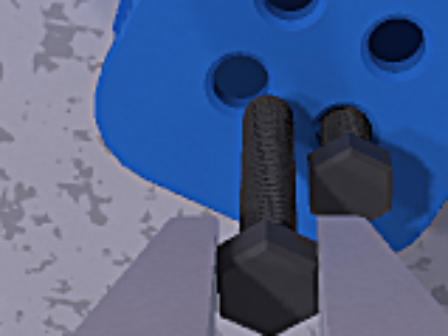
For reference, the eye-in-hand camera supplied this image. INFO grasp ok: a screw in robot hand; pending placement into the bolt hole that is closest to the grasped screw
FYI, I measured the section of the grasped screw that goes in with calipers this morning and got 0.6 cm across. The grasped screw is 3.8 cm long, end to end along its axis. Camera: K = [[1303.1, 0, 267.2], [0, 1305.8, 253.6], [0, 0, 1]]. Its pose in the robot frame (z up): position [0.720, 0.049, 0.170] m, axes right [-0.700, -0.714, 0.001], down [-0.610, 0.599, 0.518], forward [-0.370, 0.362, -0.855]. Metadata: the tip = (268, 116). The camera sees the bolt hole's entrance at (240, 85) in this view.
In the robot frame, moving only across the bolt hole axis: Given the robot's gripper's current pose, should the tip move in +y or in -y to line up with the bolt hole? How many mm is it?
1 mm +y
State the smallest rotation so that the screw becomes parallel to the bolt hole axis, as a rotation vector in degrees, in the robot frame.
[0, 0, 0]
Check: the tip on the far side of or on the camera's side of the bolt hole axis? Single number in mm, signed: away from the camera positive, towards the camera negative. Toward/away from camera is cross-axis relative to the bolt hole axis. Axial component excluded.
2
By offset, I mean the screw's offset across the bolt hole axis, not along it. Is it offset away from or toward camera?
Away
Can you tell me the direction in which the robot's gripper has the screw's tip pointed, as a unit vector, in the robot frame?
[0.00, 0.00, -1.00]
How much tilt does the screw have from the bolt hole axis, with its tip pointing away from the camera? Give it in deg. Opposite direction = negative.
0.1
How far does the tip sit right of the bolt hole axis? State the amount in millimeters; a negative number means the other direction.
3
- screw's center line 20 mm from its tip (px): (268, 199)
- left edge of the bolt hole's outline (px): (211, 85)
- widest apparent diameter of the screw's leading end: 49 px
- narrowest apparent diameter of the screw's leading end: 45 px
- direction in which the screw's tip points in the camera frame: [0.00, -0.52, 0.86]
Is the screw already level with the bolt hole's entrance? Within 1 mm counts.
no
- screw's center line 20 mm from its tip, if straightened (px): (268, 199)
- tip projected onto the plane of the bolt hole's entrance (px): (268, 101)
